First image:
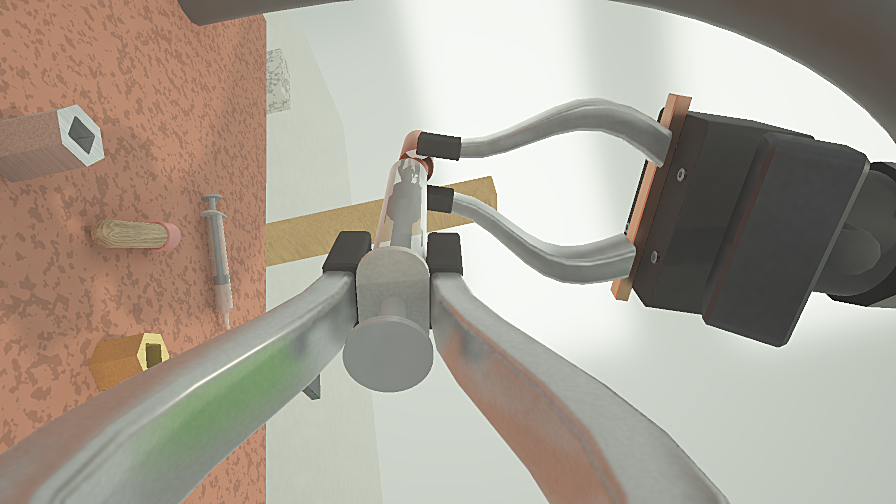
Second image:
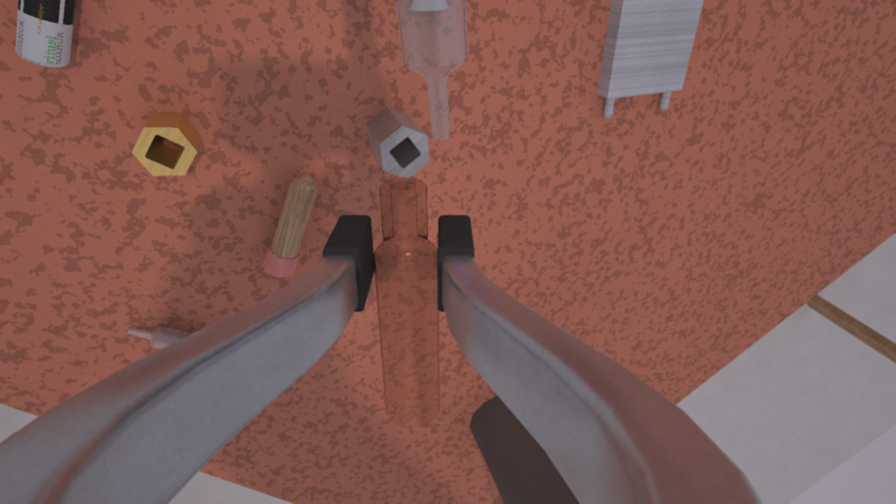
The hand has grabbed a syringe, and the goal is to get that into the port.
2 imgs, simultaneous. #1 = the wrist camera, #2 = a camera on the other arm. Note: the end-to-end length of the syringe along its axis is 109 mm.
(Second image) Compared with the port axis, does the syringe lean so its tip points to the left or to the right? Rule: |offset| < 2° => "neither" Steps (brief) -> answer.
Tip at (441, 137)
20 mm back along its center line: (433, 35)
If it were straight, that would be at (440, 34)
The difference has a component of 7.5 px to the left
At about 5.24 px/mm, that's 7.5 / 5.24 = 1.4 mm
Its tail end leans asin(1.4 / 20) = 4° that way, so its tip points to the right
Final answer: right
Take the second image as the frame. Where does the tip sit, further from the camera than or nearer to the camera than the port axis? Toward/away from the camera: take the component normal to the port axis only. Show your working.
The second image: tip at (441, 137), port at (403, 185)
The first image: tip at (409, 162), port at (414, 178)
Let g be the gap along the axis, d the offset away from the second image's camera, and s the offset to the right in the second image
s ≈ 8.3 mm
In the second image it looks 9.8 mm out along the axis: 0.93 g + 0.38 d - 0.02 s = 9.8
In the first image it looks -2.4 mm across the axis (right is positive): -1.0 d - 0.05 s = -2.4
Solving: g = 9.9 mm, d = 2.0 mm
Final answer: further
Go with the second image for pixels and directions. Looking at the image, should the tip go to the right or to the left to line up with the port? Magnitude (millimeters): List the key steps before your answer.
Tip at (441, 137), port at (403, 185)
Gap along the axis ≈ 9.9 mm
Pushed straight in, it lands at (441, 181)
Its miss has a component of 38.1 px to the right
Scale that way ≈ 4.59 px/mm
Offset = 38.1 / 4.59 = 8.3 mm
Final answer: 8.3 mm left
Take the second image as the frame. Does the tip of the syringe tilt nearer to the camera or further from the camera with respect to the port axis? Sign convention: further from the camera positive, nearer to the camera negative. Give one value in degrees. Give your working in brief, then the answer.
Tip at (441, 137)
20 mm back along its center line: (433, 35)
If it were straight, that would be at (440, 34)
The difference has a component of 0.2 px nearer to the camera
At about 0.64 px/mm, that's 0.2 / 0.64 = 0.3 mm
Its tail end leans asin(0.3 / 20) = 1° that way, so its tip points further from the camera
Final answer: +1
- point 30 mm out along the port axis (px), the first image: (411, 201)
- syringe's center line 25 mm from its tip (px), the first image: (407, 186)
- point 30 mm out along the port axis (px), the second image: (396, 35)
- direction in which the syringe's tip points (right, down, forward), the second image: [0.07, 0.87, 0.50]
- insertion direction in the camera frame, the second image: [0.00, 0.88, 0.48]
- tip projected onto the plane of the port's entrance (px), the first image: (410, 156)
